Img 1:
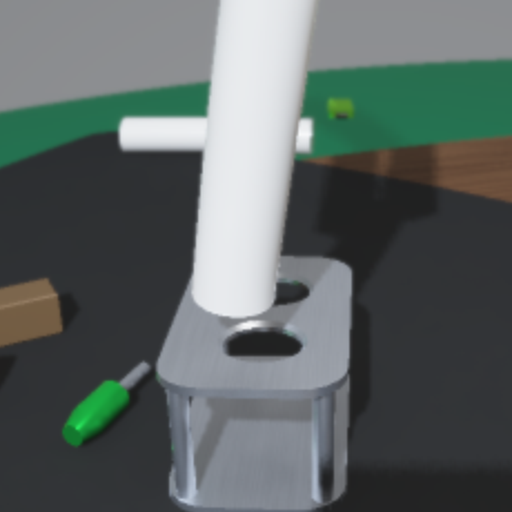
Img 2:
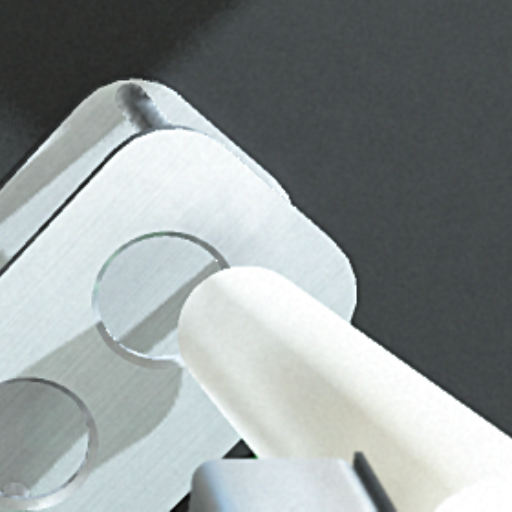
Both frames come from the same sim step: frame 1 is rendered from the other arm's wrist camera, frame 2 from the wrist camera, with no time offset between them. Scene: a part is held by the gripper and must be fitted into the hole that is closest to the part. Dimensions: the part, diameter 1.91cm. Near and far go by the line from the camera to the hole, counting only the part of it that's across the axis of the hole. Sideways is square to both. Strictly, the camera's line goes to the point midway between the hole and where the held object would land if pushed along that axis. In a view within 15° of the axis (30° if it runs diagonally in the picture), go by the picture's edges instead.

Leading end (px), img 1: (233, 294)
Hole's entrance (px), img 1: (262, 340)
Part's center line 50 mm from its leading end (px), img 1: (257, 88)
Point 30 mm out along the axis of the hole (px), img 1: (260, 224)
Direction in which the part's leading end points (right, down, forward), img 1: [-0.18, 0.75, 0.63]
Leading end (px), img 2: (245, 333)
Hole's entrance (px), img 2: (164, 301)
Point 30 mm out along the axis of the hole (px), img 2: (209, 380)
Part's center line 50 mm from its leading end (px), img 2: (343, 425)
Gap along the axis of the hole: 15 mm
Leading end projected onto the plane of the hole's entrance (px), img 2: (221, 296)
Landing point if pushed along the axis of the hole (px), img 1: (235, 351)
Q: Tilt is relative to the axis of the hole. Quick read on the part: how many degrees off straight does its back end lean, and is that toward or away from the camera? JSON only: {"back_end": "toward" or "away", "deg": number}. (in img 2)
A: {"back_end": "toward", "deg": 9.5}
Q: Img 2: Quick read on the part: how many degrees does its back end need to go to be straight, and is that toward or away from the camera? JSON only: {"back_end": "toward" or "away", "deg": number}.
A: {"back_end": "away", "deg": 9.5}
